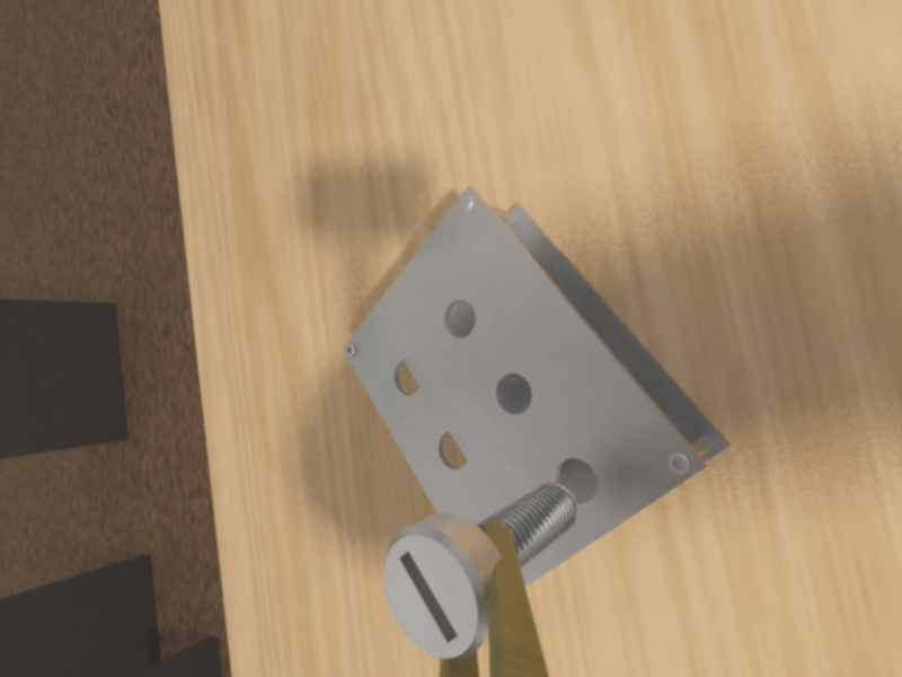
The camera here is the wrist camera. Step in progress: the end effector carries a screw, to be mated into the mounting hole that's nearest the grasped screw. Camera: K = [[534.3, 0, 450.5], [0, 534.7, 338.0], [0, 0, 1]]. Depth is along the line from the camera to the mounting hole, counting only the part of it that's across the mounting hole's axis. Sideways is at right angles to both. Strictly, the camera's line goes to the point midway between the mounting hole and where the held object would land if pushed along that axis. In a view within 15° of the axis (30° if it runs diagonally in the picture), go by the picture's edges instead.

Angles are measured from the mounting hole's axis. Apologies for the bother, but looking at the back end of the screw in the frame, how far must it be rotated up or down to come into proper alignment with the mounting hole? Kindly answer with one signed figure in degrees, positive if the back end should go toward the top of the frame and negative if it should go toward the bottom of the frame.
+2°

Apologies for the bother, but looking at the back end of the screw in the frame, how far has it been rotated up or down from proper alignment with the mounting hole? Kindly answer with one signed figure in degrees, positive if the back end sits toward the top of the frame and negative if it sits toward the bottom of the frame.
-2°

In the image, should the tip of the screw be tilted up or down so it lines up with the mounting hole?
down

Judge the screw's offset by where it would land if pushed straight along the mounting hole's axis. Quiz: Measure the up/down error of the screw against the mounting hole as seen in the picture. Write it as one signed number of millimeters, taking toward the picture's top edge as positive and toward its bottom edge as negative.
-4 mm

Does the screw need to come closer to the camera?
No.

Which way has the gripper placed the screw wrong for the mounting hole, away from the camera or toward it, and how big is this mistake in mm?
Toward the camera, 2 mm.

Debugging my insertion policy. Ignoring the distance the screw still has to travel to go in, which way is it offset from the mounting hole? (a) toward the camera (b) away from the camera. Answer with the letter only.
a
